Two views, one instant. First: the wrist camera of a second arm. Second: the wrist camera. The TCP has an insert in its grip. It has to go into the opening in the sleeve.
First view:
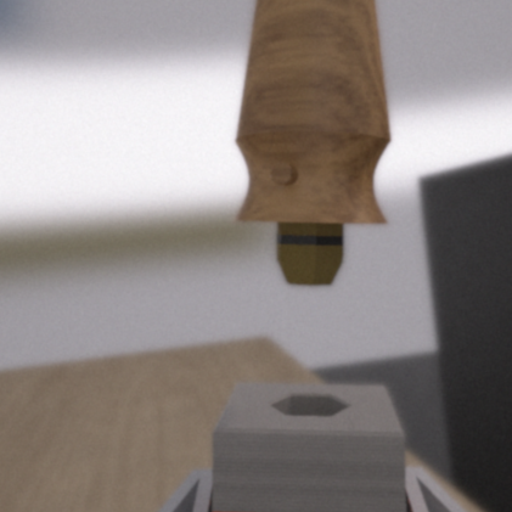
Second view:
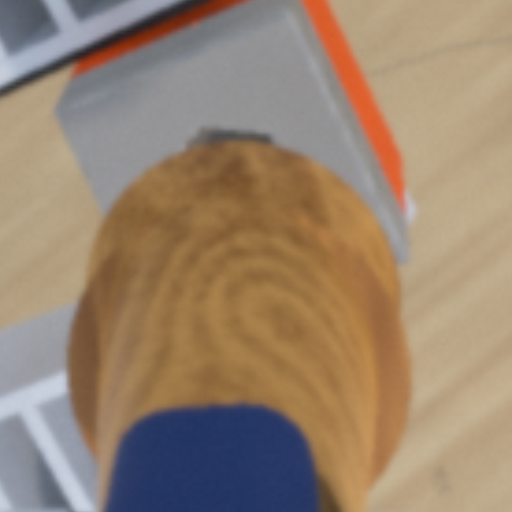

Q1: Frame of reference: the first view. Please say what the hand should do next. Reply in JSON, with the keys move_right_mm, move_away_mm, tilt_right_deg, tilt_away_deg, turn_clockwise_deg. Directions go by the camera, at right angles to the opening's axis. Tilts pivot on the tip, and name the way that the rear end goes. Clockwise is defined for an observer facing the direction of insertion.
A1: {"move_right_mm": 0.0, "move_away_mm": -2.1, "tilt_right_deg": -1, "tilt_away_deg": -1, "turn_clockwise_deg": -19}
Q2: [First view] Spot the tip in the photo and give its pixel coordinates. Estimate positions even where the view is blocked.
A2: (308, 284)
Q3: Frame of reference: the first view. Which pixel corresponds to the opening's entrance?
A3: (309, 404)
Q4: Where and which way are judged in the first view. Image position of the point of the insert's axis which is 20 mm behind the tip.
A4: (311, 126)
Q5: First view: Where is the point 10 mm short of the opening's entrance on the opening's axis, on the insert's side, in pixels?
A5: (309, 321)
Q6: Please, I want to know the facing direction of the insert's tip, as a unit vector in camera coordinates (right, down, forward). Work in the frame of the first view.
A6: [-0.02, 1.00, -0.06]
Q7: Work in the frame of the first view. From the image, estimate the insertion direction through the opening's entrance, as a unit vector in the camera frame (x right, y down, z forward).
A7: [0.00, 1.00, -0.04]
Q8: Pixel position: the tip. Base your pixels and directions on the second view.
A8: (245, 250)
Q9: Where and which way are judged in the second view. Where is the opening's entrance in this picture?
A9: (230, 187)
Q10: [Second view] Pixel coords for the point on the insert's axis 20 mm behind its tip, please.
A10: (236, 392)
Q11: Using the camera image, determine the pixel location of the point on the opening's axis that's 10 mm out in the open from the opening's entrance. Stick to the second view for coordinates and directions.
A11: (221, 239)
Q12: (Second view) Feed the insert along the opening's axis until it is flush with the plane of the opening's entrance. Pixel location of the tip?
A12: (255, 176)
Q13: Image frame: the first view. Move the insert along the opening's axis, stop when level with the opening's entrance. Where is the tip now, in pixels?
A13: (308, 399)
